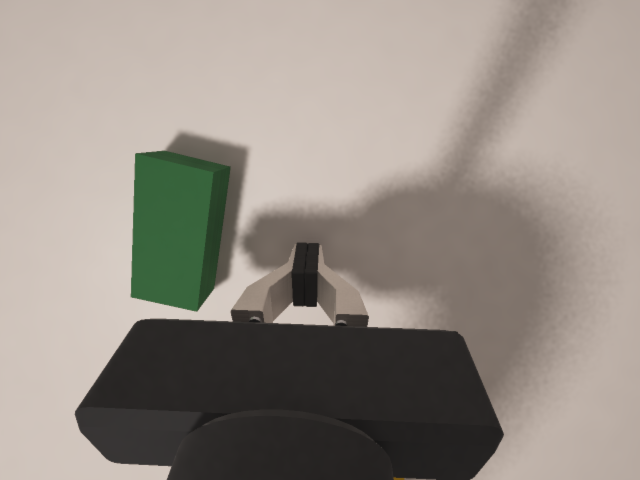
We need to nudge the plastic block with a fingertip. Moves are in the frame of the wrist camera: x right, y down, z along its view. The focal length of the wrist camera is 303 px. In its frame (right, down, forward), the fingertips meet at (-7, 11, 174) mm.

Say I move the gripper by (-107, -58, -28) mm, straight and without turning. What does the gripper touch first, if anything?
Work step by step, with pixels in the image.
Path of the gripper's tip: (308, 259) to (82, 143)
Height above the table: 9 mm to 20 mm
After 43 mm, a finger hits the plastic block at (207, 217).
Answer: The plastic block
